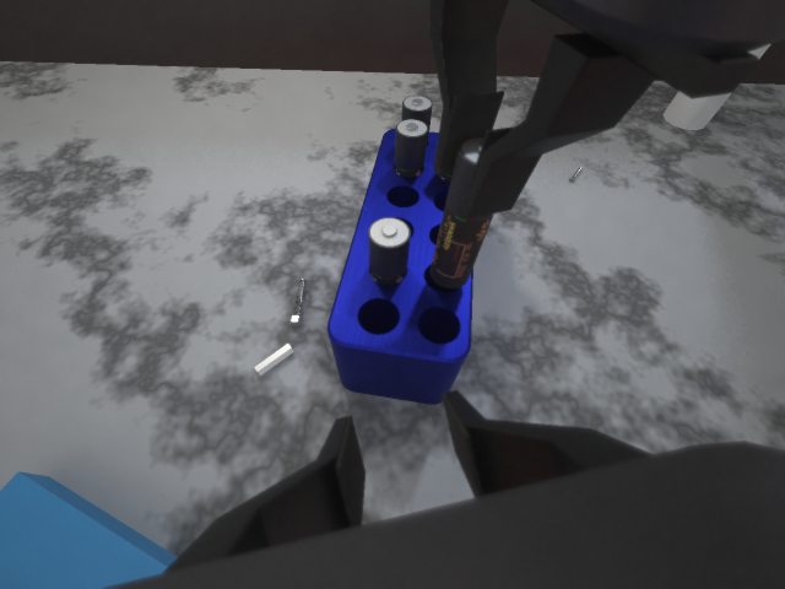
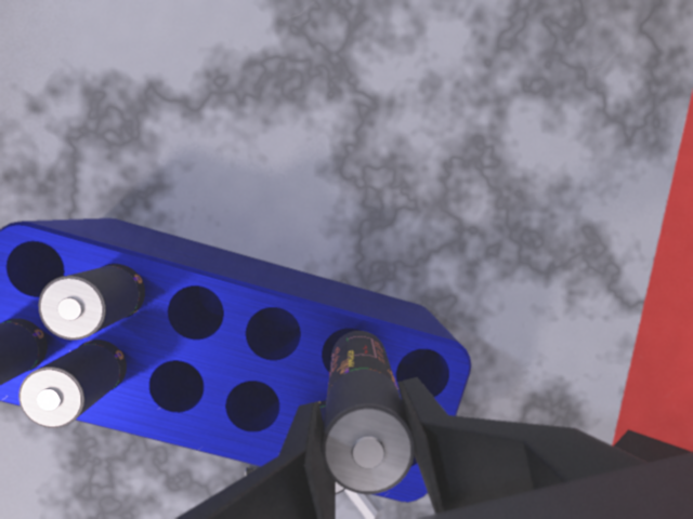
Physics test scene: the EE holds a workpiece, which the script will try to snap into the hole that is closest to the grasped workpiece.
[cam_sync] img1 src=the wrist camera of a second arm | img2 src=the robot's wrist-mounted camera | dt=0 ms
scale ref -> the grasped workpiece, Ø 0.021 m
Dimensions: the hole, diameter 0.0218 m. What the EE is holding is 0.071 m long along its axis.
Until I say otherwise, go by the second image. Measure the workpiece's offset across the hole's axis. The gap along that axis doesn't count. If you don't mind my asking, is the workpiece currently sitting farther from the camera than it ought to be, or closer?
closer
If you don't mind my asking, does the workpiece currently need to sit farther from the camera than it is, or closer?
farther
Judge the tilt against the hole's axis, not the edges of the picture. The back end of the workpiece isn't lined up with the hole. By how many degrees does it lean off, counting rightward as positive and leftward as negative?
-2°
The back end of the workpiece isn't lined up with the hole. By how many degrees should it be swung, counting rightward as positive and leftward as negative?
+2°
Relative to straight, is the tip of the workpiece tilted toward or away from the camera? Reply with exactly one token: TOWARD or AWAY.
AWAY
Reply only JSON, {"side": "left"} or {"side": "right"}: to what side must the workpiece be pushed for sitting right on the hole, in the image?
{"side": "left"}
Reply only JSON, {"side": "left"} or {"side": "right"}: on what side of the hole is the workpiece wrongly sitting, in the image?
{"side": "right"}
